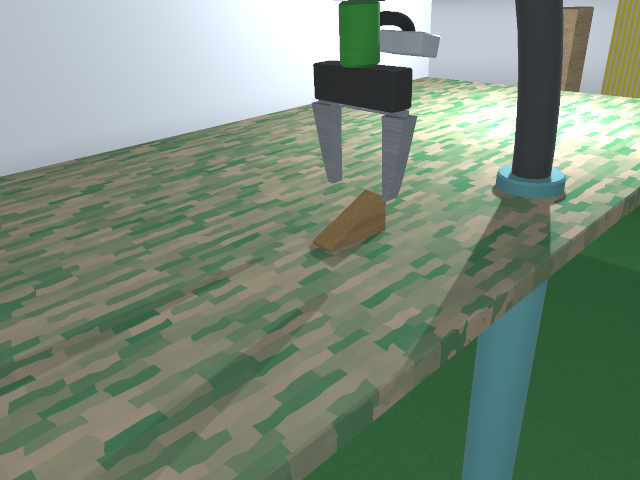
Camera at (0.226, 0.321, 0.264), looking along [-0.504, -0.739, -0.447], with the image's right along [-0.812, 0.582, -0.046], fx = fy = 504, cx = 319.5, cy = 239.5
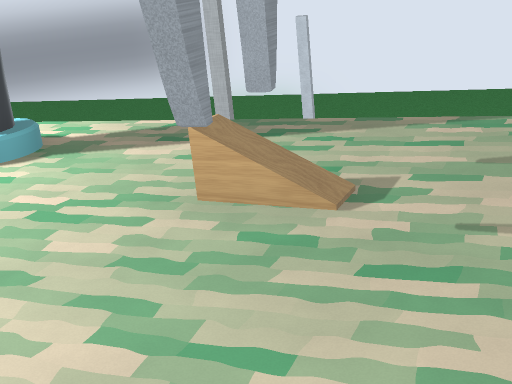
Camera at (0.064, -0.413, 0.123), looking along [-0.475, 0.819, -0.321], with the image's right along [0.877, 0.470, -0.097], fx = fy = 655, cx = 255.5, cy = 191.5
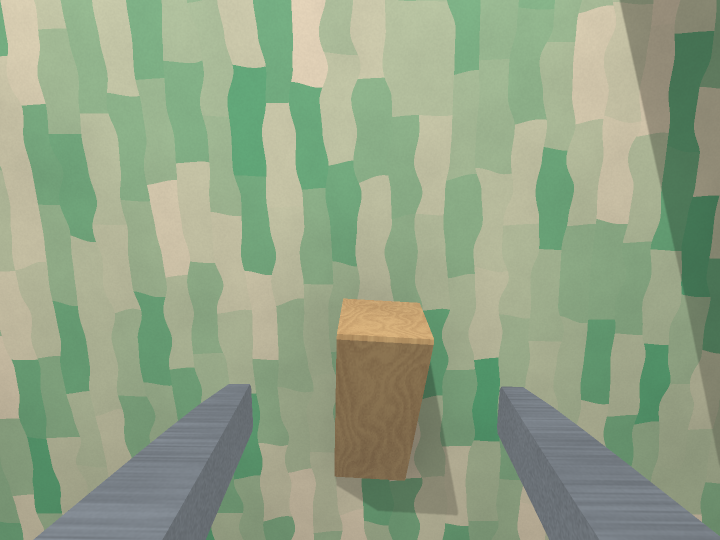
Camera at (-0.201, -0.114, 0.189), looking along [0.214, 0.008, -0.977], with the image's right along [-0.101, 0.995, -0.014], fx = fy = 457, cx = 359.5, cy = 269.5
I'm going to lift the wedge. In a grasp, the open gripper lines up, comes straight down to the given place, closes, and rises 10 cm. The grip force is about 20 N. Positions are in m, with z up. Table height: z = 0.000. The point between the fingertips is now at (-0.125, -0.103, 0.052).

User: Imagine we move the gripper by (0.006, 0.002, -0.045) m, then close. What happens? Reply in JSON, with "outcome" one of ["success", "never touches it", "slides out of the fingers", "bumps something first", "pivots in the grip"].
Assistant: {"outcome": "success"}

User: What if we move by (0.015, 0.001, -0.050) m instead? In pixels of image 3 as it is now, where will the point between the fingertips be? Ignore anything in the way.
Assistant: (372, 381)

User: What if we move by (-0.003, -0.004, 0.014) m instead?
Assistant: (362, 420)
